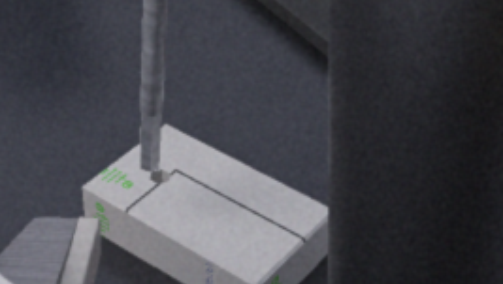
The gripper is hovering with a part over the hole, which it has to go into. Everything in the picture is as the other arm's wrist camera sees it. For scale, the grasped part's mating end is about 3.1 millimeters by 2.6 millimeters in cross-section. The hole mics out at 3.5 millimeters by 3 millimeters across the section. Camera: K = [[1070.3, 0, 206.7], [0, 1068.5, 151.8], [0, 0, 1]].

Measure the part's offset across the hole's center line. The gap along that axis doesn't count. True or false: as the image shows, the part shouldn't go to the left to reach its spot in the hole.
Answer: True

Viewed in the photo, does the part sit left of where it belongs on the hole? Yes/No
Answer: Yes

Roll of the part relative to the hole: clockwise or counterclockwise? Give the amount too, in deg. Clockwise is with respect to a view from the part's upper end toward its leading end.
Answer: Unclear from this view: probably between 2° counterclockwise and 35° counterclockwise. A closer look or another angle would help.

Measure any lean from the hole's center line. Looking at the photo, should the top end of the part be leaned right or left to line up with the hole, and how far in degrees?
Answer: Left, 3°

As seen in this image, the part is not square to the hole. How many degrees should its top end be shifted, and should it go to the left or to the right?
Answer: 3 degrees, to the left

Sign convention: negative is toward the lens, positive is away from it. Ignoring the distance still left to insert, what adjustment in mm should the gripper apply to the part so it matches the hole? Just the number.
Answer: 8

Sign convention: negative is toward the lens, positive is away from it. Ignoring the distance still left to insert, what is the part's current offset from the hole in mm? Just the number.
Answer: -8

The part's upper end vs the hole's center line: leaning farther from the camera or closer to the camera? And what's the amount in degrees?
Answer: 0°
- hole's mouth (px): [160, 176]
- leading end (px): [149, 166]
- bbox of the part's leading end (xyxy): [139, 159, 159, 173]
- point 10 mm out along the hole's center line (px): [158, 124]
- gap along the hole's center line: 9 mm
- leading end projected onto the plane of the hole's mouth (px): [151, 212]
